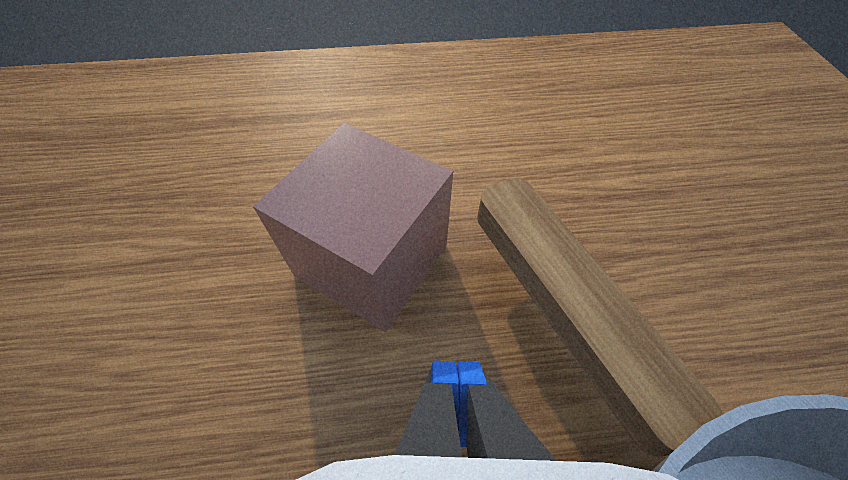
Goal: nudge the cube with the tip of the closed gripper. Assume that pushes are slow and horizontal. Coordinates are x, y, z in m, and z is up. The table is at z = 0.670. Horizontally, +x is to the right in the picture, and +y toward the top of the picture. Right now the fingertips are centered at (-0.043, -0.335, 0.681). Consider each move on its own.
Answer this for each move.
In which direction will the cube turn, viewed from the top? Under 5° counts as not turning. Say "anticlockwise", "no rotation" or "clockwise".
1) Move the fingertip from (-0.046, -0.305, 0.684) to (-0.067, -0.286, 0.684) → no rotation
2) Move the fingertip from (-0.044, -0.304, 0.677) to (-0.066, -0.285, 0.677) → no rotation
